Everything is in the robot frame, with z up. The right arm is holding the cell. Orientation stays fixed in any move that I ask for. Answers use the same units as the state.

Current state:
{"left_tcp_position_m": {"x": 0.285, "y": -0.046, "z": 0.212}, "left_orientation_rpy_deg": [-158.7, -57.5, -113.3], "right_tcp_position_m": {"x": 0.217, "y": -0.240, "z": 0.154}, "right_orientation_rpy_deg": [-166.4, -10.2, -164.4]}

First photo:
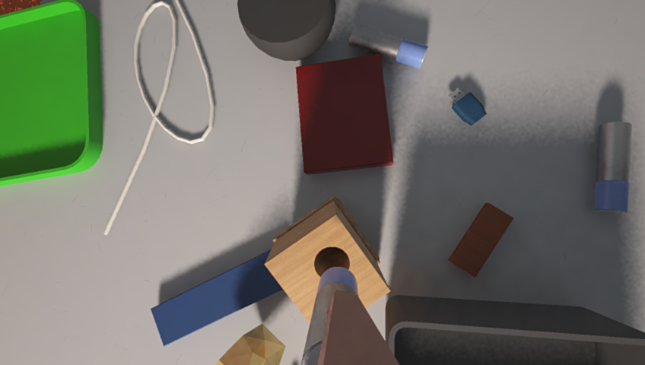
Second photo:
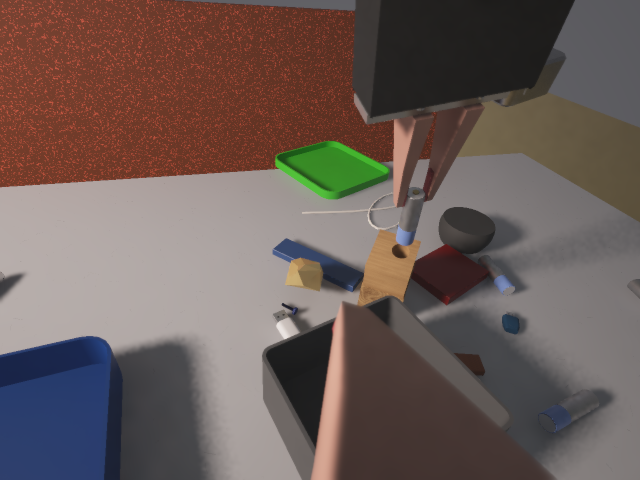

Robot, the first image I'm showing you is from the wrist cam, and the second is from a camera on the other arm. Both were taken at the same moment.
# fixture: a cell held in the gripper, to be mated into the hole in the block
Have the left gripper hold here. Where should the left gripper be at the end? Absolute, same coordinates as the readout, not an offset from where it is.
{"x": 0.285, "y": -0.046, "z": 0.212}
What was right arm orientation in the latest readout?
[-166.4, -10.2, -164.4]
